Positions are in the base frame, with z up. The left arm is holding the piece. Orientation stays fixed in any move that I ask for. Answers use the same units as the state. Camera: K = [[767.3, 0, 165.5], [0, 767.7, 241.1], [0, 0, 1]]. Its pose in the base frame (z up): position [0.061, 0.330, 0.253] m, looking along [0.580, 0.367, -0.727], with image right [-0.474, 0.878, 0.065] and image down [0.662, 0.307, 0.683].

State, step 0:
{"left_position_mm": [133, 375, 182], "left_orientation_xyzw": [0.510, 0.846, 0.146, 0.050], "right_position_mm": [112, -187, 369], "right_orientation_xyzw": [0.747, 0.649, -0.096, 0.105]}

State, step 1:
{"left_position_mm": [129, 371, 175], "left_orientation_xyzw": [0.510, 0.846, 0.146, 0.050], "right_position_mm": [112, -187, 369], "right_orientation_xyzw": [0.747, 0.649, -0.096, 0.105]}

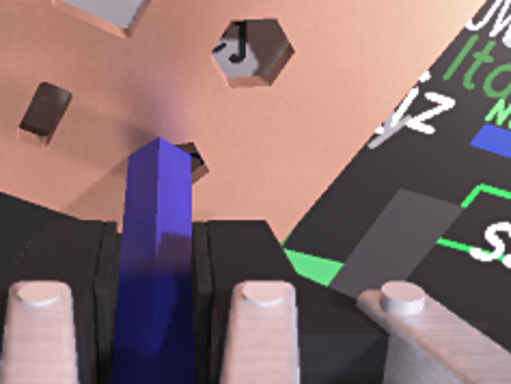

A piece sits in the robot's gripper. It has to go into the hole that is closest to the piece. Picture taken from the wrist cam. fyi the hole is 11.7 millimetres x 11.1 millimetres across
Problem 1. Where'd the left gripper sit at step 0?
[133, 375, 182]
